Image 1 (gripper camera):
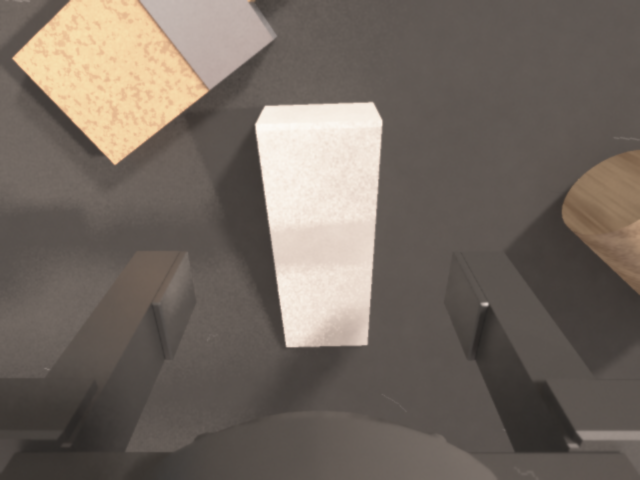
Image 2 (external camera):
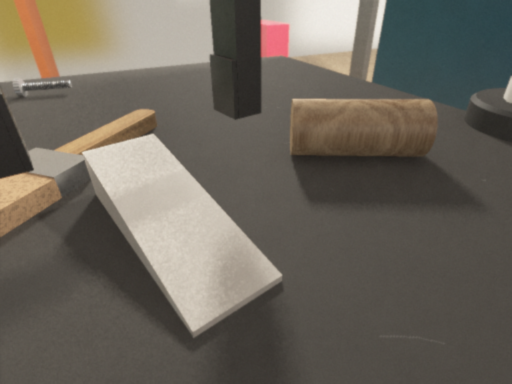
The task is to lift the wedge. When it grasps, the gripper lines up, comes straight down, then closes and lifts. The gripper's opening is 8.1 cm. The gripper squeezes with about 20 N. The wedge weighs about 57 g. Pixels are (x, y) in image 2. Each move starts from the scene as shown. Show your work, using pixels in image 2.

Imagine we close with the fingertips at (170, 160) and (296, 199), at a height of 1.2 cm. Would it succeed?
Way in: a finger hits the wedge at (152, 136).
Answer: No.

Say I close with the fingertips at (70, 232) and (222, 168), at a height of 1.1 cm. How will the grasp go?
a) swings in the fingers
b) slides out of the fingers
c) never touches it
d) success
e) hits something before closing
Way in: clear.
The fingers overlap it by 0.9 cm from their tips.
Width at the pads: 3.9 cm
Once gripped, the pads press on it about 5° from head-on.
Weight: about 57 g
Center of mass: (156, 200), 0.1 cm horizontally from the middle of where it's gripped
The pads can hold that.
Answer: d

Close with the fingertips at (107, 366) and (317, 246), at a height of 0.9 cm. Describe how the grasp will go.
Way in: clear.
Between the pads: nothing. They close 0.4 cm short of it.
Answer: The fingers miss it, and close on air.
